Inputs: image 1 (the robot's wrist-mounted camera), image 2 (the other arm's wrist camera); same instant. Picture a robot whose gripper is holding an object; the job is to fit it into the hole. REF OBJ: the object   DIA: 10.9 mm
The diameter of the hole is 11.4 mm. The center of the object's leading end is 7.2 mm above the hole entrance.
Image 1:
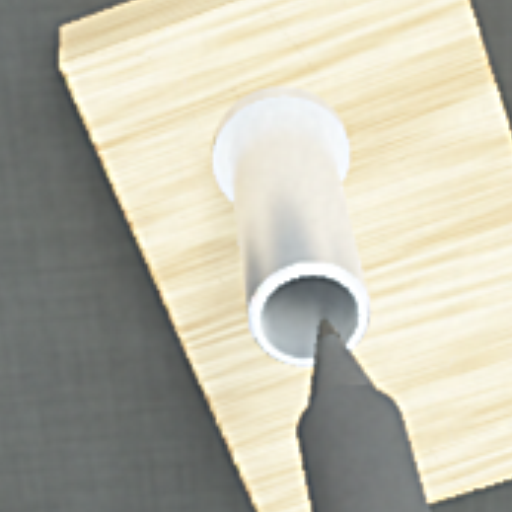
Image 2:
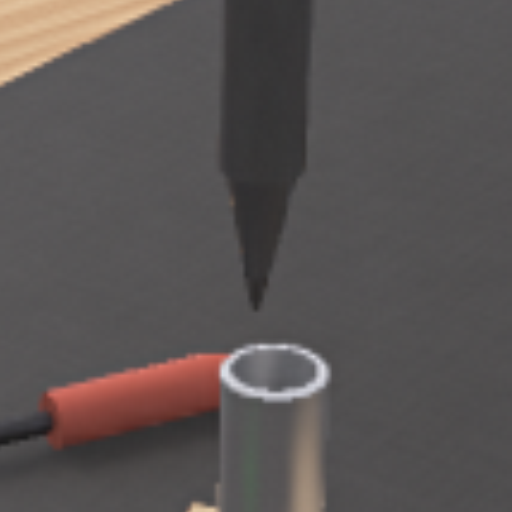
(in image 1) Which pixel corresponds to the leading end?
(324,322)
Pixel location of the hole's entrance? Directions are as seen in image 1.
(309,317)
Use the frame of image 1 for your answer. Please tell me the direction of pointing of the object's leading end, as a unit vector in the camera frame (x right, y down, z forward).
[-0.04, -0.50, 0.87]
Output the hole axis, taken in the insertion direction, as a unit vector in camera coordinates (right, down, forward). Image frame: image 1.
[-0.01, -0.49, 0.87]
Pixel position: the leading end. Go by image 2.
(255,308)
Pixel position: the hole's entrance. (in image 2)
(274,369)
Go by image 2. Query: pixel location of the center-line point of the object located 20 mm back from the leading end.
(261,165)
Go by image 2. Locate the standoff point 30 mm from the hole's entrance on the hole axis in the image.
(279,155)
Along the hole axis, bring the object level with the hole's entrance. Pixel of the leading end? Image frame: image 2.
(254,357)
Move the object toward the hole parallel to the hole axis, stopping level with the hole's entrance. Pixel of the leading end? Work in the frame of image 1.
(317,288)
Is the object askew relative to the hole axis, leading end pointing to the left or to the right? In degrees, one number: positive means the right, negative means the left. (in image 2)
-1
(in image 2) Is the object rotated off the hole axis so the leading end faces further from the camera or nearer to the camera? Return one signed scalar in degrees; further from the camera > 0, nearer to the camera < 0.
-1
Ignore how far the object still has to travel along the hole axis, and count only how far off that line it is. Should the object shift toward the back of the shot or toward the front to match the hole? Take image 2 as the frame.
Toward the front
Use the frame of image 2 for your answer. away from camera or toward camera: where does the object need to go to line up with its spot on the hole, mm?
toward camera, 3.0 mm
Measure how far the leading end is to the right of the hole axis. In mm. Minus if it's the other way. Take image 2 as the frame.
-2.5
